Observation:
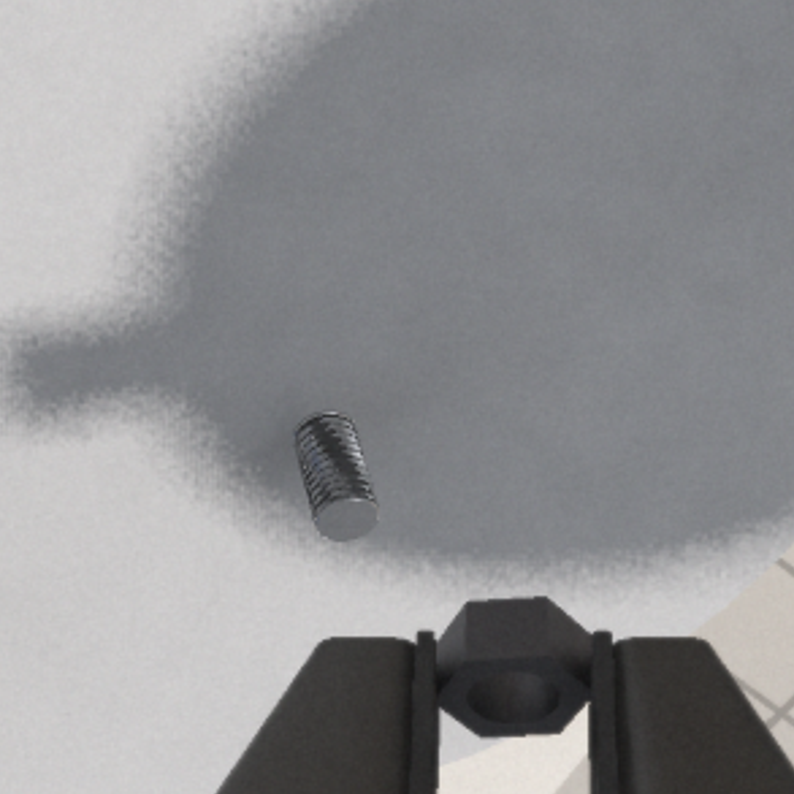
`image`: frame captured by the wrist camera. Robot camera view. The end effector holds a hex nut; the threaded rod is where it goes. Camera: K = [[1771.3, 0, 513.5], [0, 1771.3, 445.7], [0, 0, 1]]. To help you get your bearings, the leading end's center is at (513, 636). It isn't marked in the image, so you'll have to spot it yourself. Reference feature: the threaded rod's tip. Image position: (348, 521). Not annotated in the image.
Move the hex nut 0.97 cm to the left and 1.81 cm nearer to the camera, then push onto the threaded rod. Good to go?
No. That move goes the wrong way. Swing the hex nut's tail end 15 deg to the right, pivoting on its leading end. Shift the hex nut 0.97 cm to the left and 1.81 cm further from the camera. Then guide it straight on.
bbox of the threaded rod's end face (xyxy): [315, 499, 380, 542]
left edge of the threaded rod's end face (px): (316, 531)
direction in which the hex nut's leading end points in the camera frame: [0.00, -0.75, 0.66]
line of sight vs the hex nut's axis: 55 deg

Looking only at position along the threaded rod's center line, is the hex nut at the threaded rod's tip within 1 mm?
no
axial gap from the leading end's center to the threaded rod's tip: 2.89 cm
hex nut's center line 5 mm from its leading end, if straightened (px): (533, 695)
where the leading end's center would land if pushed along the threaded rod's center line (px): (418, 351)
